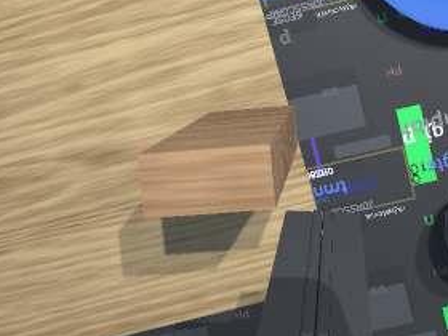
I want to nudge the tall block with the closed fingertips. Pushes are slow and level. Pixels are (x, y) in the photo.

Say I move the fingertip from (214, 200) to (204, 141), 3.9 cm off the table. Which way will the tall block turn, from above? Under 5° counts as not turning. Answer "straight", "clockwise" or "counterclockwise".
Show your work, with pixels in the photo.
In the photo, it goes mostly up.
The center of mass is at (235, 149). Projected to the push's height, it's at (242, 142).
The push's line passes left of the center of mass.
Pushing up, left of the center of mass, turns it clockwise.
Answer: clockwise
